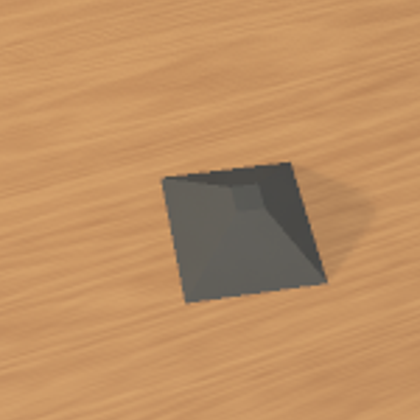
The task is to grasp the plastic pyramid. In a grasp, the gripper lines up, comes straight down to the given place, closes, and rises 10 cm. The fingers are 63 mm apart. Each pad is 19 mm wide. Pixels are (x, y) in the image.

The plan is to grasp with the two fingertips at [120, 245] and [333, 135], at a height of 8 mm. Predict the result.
It slips out of the fingers as they lift.
